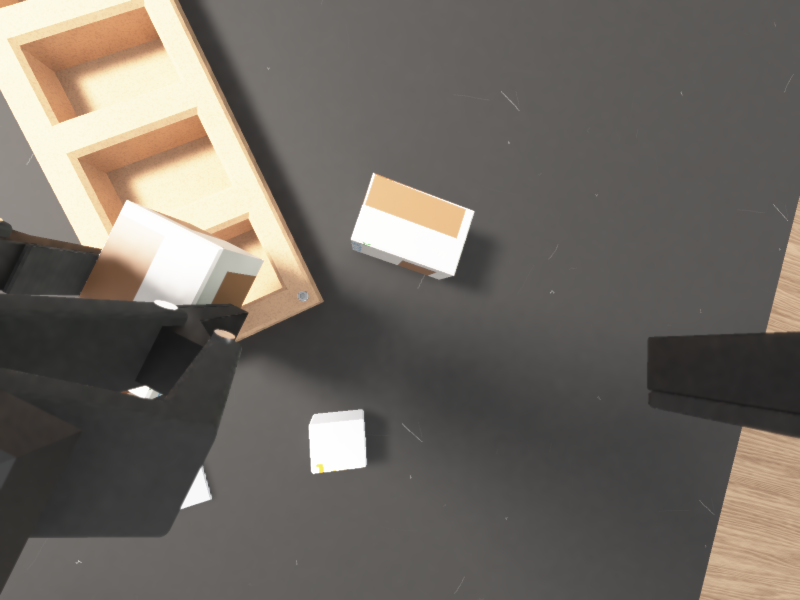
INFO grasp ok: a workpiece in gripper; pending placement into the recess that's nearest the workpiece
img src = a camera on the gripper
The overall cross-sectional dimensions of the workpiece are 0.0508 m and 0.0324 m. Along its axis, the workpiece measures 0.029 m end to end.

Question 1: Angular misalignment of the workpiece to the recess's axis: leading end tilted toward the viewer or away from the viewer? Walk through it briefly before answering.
If it were straight, the workpiece would be seen about 26° from end-on
It's seen about 33° from end-on
Its tail end leans 33 - 26 = 7° away from the viewer, so its leading end points toward the viewer
=> toward
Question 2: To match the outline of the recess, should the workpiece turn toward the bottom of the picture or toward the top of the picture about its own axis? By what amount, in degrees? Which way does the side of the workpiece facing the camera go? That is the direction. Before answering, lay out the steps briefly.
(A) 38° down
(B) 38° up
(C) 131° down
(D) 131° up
Across its leading end, its midline runs from (171, 356) to (227, 244)
Matched to the recess, that would run from (142, 327) to (256, 273)
So it's rolled about 38° toward the top of the picture
=> A
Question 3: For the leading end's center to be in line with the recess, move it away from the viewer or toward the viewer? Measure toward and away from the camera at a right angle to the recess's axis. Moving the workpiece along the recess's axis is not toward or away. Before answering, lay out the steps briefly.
Leading end at (199, 300), recess at (207, 276)
Gap along the axis ≈ 20.3 mm
Pushed straight in, it lands at (222, 300)
Its miss has a component of 16.9 px toward the viewer
Scale that way ≈ 2.34 px/mm
Offset = 16.9 / 2.34 = 7.2 mm
=> away
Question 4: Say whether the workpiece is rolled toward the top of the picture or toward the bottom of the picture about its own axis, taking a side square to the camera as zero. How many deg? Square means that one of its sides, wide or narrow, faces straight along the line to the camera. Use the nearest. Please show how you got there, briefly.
Across its leading end, its midline runs from (171, 356) to (227, 244)
Square to the camera, that would run from (199, 362) to (199, 237)
So it's rolled about 27° toward the bottom of the picture
=> 27° down
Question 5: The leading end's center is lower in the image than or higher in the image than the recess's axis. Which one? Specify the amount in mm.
10.1 mm lower
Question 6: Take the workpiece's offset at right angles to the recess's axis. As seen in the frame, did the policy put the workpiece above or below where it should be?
Below
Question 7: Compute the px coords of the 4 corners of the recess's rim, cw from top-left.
(129, 265), (247, 217), (281, 287), (167, 338)
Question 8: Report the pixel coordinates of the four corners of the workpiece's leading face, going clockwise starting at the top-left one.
(192, 226), (262, 261), (206, 373), (136, 338)
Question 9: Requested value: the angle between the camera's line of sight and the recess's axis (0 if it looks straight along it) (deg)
25
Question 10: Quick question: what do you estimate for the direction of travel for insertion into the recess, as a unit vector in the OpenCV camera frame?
[-0.13, 0.00, 0.99]
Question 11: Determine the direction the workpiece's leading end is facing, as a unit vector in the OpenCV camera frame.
[0.00, 0.00, 1.00]
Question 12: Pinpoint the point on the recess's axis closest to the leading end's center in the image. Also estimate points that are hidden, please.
(182, 272)
